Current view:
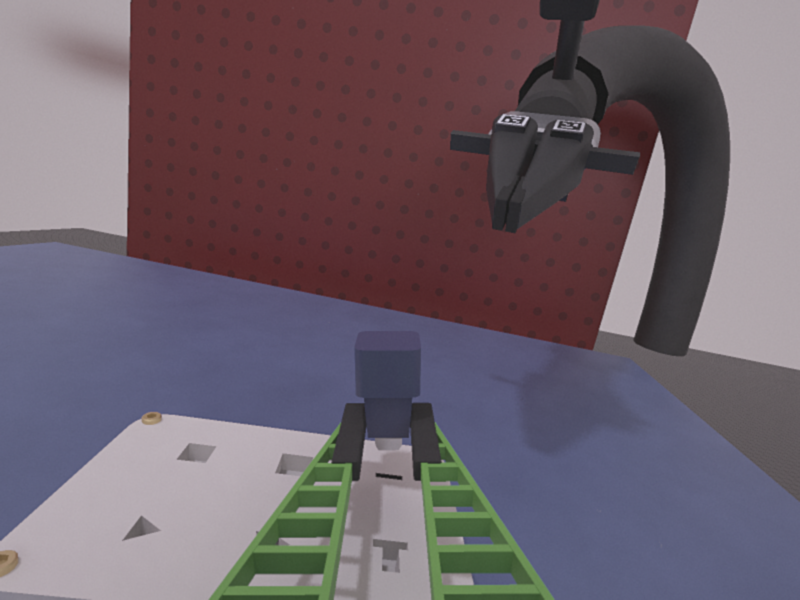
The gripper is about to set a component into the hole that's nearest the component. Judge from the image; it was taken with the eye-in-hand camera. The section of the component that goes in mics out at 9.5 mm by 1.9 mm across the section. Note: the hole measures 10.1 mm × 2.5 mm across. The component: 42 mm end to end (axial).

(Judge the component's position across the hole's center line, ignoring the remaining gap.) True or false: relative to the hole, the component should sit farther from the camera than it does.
True

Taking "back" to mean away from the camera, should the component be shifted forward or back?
back

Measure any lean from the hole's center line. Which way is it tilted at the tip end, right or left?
right

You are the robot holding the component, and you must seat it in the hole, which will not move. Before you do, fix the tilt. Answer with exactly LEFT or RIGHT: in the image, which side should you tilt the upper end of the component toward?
RIGHT

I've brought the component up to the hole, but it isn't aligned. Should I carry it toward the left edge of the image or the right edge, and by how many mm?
The right edge, 2 mm
